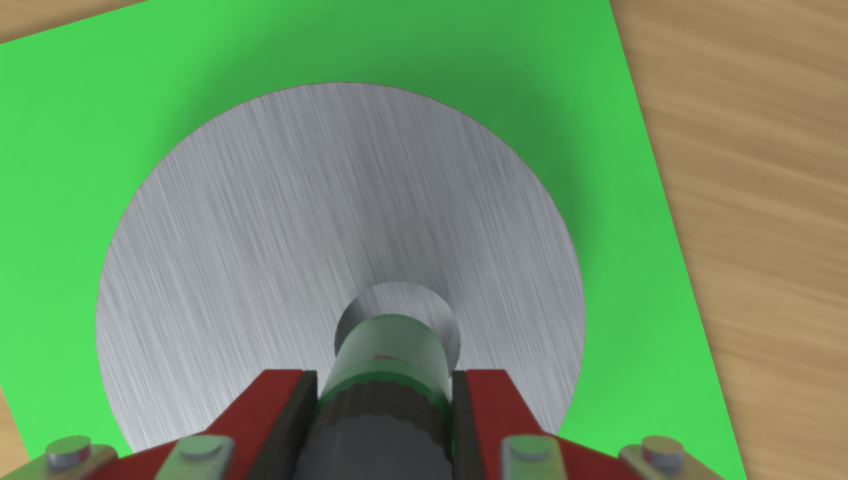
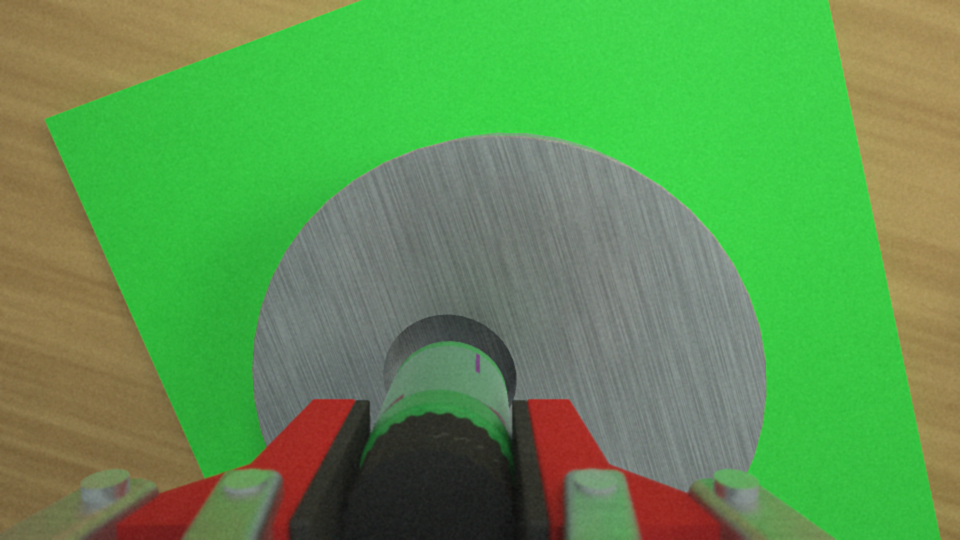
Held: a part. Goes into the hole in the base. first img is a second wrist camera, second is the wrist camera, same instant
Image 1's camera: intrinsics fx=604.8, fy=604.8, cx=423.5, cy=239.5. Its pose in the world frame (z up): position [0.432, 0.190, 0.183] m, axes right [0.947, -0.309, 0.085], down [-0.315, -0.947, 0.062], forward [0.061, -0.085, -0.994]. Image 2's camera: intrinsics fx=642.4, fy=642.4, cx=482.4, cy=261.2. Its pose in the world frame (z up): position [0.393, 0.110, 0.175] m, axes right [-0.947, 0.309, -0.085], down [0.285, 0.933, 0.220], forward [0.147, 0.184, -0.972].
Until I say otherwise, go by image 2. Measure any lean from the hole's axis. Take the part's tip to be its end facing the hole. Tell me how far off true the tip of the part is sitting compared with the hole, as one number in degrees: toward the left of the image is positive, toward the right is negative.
3°

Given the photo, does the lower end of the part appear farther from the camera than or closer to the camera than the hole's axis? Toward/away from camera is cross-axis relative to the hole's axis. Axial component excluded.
closer

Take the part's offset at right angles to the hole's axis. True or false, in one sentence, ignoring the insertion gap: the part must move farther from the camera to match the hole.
True, it must move farther from the camera.

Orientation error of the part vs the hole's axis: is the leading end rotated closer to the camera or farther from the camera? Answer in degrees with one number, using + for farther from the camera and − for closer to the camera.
6

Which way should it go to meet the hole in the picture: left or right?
Left

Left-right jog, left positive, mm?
1.0 mm
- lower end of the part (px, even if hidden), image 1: (392, 363)
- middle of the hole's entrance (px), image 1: (398, 344)
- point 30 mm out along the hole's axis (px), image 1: (405, 382)
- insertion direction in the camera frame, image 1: [-0.08, -0.06, 0.99]
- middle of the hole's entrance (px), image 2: (449, 378)
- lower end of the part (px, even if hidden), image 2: (449, 394)
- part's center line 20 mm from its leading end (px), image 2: (443, 434)
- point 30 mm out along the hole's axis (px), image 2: (425, 447)
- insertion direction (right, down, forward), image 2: [0.08, -0.22, 0.97]
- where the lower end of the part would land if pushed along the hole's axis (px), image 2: (456, 372)
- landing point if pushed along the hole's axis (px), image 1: (391, 350)
